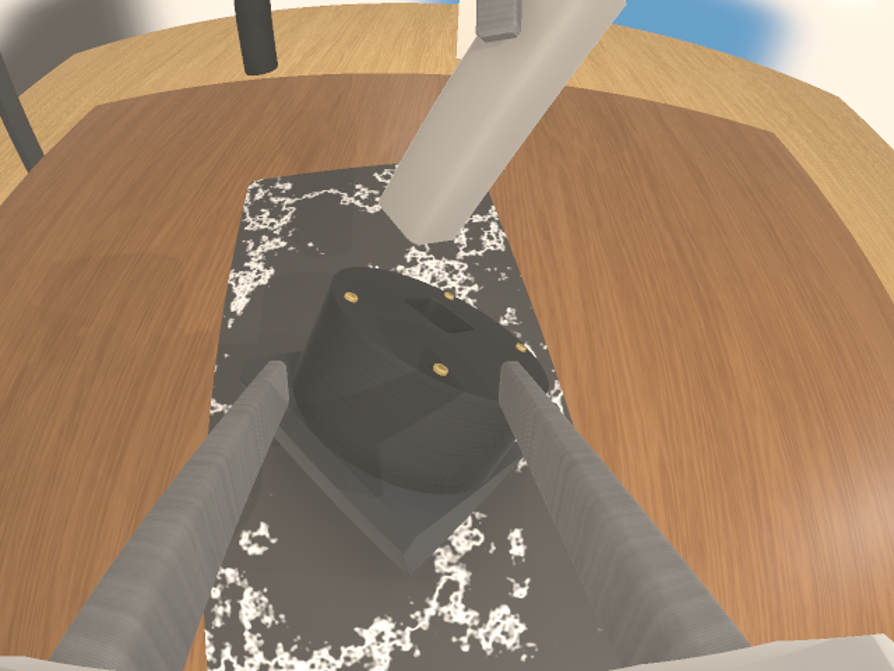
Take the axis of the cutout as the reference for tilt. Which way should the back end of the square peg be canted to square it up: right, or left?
It should be canted left.

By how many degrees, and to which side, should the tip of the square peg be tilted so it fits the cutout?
6° to the right

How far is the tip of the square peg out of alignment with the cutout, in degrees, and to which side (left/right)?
6 degrees, left

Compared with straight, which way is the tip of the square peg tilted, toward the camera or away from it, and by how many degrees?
Away from the camera, 20°

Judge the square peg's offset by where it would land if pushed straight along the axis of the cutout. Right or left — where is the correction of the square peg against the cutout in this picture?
Right

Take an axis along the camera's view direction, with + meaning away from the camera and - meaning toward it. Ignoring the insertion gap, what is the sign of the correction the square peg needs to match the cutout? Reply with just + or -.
+

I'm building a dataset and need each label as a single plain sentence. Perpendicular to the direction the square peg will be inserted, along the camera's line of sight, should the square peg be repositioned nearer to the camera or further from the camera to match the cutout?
It should be repositioned further from the camera.

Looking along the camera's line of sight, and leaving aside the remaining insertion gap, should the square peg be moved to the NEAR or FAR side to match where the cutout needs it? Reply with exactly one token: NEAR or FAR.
FAR
